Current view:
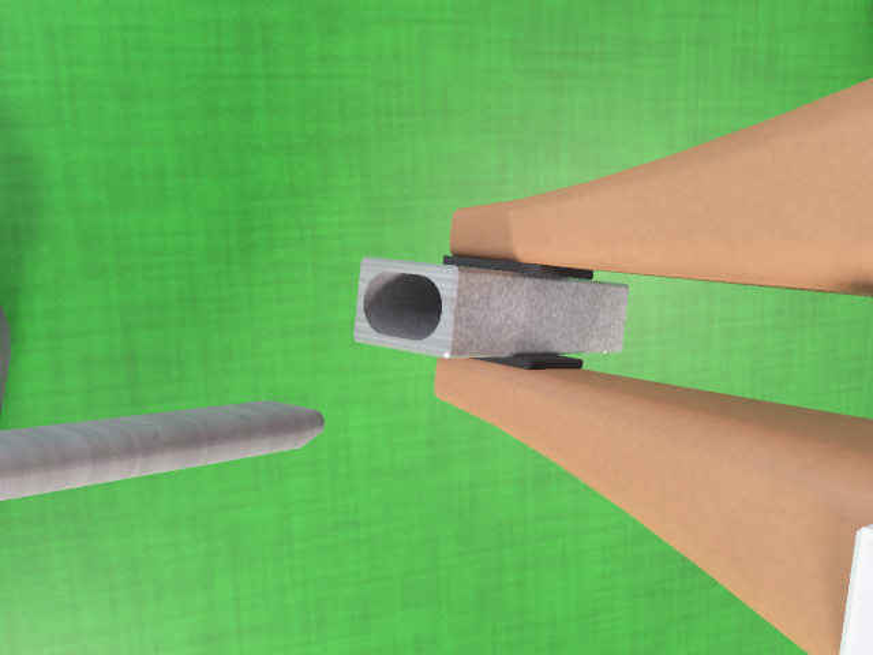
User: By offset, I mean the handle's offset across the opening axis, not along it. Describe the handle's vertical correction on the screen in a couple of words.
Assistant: Move it up
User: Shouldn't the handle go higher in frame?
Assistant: Yes
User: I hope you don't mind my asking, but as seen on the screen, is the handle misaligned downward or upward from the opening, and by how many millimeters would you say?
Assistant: Downward, 12 mm
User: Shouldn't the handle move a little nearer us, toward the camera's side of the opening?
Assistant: Yes
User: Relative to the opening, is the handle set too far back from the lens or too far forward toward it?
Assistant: Too far back from the lens, 10 mm.
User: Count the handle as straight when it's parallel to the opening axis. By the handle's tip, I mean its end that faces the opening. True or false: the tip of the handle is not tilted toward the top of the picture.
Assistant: False
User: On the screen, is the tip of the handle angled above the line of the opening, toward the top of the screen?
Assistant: Yes
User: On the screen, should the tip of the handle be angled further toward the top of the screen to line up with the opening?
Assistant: No
